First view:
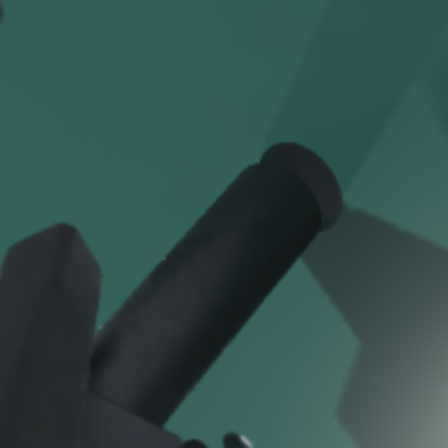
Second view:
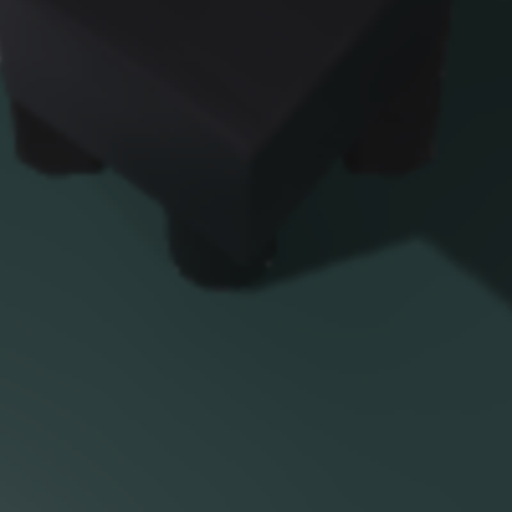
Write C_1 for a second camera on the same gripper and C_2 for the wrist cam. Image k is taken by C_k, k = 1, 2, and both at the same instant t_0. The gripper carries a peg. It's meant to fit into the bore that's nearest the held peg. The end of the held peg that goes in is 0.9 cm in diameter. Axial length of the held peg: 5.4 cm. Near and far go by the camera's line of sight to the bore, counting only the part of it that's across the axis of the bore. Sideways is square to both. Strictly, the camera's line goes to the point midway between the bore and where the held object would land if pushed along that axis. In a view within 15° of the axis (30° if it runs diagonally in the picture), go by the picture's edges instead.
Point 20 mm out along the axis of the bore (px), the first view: [164, 300]
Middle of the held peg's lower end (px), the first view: [281, 200]
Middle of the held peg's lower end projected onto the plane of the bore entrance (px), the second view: [224, 247]
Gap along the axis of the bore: 2 mm
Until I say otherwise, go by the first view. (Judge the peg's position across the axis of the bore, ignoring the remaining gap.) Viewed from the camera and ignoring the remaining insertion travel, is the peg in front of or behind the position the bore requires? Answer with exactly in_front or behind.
behind
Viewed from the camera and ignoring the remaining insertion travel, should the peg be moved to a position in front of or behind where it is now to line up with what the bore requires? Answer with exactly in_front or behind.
in_front
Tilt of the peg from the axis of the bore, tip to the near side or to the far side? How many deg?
0°
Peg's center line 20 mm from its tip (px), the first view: [166, 336]
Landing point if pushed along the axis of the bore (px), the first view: [293, 190]
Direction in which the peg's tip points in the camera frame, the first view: [0.51, -0.64, 0.58]
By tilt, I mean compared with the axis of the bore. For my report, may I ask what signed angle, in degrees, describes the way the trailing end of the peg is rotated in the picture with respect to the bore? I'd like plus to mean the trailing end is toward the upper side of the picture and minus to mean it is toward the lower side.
-7°
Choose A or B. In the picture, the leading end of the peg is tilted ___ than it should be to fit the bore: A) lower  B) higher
B
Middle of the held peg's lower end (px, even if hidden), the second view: [221, 241]
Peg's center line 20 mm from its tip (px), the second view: [221, 152]
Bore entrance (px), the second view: [222, 238]
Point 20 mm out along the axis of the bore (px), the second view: [191, 166]
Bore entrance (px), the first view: [299, 188]
